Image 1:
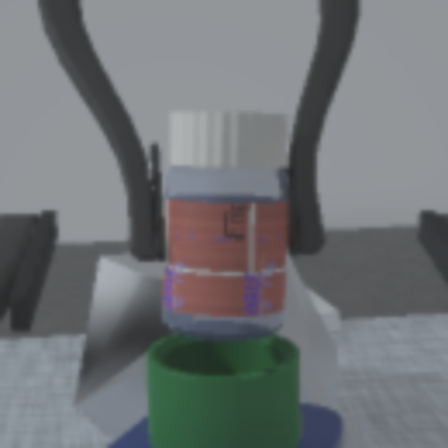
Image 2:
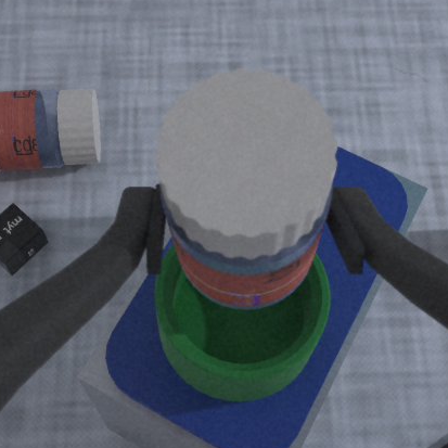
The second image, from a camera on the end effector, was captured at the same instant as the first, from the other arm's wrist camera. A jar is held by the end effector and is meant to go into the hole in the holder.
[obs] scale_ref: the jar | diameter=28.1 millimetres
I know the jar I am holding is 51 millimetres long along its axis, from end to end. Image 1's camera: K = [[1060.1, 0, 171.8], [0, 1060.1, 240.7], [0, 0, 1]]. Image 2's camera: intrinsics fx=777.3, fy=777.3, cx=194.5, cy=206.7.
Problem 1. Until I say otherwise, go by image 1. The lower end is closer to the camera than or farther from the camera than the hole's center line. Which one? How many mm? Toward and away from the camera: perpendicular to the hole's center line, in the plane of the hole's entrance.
7.7 mm closer
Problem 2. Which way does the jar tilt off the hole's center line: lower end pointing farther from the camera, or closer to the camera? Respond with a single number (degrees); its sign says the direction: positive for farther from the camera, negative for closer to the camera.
-7
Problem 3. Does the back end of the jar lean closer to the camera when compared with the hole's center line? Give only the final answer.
No
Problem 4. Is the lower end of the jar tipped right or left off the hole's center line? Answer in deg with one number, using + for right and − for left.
-3
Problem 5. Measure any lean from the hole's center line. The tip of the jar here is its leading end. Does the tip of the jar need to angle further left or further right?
Further right
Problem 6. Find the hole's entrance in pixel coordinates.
(222, 350)
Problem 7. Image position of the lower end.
(223, 330)
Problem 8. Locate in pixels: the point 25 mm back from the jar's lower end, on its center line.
(226, 224)
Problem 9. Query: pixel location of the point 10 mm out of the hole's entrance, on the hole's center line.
(221, 311)
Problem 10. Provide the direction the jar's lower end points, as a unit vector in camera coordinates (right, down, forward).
[-0.02, 0.99, 0.11]
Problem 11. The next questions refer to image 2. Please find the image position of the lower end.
(245, 244)
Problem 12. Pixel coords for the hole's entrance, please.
(242, 291)
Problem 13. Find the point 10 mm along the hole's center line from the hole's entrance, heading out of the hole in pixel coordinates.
(245, 275)
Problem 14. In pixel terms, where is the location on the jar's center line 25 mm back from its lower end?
(245, 205)
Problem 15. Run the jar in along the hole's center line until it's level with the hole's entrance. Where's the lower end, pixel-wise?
(243, 258)
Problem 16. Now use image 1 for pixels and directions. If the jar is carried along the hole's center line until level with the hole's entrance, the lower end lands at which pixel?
(224, 361)
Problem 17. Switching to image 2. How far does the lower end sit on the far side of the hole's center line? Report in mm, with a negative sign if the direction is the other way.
7.6
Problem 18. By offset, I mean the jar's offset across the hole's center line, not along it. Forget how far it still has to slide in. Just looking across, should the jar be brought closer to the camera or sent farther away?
closer
